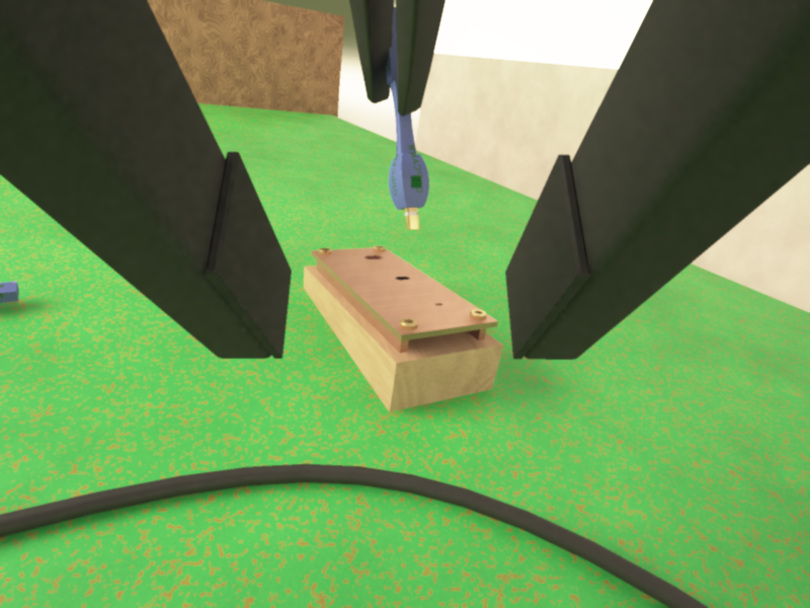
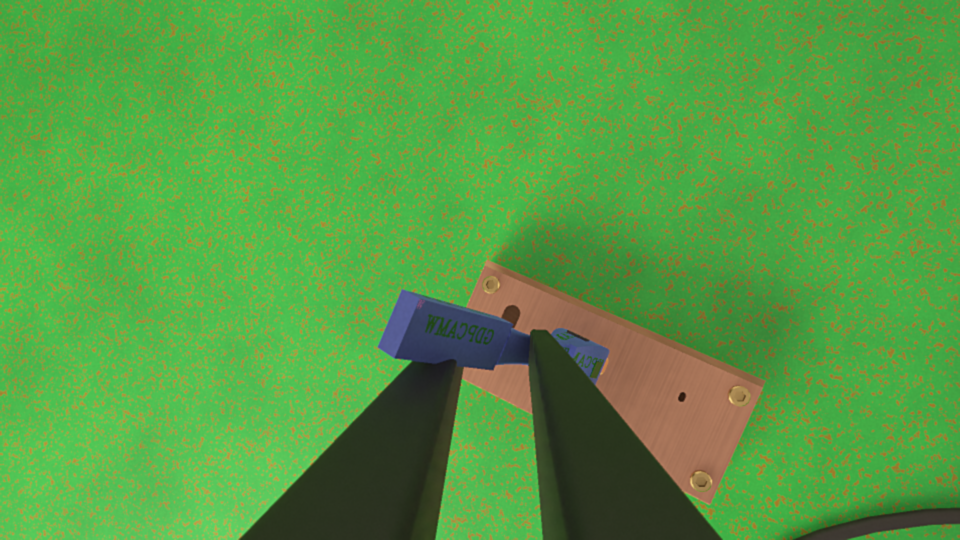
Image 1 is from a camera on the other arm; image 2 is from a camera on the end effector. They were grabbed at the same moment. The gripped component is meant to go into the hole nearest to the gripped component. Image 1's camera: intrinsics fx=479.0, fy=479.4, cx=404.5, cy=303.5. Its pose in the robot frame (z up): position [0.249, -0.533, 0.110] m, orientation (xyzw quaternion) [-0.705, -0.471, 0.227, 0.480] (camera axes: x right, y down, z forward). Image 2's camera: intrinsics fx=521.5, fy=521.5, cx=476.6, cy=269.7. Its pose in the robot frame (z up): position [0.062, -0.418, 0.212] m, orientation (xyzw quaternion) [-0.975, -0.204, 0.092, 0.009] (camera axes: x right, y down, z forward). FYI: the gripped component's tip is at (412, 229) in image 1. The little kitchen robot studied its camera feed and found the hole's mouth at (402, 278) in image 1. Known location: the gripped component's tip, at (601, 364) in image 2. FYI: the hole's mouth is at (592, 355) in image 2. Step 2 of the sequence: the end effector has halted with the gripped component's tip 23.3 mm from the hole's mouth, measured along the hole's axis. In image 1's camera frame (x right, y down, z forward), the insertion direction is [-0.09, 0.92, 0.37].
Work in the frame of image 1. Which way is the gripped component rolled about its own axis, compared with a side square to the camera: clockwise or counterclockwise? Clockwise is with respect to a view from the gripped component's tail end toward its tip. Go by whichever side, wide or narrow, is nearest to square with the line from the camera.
Counterclockwise
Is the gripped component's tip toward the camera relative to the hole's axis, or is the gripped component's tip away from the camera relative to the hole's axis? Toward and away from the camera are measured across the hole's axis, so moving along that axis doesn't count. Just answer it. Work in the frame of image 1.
Toward
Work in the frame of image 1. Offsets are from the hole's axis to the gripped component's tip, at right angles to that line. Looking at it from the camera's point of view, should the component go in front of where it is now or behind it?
behind
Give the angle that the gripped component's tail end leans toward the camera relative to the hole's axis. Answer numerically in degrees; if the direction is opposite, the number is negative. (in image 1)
-19
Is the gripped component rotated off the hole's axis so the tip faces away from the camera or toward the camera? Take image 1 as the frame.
Toward
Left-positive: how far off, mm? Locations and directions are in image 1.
-2.2 mm
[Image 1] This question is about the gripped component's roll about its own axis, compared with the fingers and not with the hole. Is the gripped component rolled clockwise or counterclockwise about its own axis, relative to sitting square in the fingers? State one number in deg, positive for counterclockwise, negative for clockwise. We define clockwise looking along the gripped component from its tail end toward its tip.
-25
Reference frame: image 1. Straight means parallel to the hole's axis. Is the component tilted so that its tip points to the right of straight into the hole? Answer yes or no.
yes
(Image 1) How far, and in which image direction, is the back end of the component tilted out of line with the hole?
10° to the left
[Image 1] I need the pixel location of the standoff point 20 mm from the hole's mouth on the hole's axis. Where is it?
(406, 234)
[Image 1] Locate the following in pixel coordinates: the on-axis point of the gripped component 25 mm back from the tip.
(407, 170)
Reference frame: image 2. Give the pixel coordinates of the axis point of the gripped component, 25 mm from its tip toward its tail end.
(566, 357)
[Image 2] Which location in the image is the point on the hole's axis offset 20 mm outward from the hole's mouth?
(589, 360)
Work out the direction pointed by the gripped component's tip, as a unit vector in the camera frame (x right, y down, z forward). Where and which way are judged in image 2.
[0.55, 0.22, 0.80]
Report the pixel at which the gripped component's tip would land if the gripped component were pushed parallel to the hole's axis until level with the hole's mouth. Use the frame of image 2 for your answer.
(602, 358)
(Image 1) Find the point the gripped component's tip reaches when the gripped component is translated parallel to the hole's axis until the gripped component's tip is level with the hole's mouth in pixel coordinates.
(407, 280)
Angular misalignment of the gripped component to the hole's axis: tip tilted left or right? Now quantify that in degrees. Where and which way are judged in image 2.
19° right
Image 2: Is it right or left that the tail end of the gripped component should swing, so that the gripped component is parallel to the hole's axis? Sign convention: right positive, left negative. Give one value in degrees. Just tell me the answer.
+19
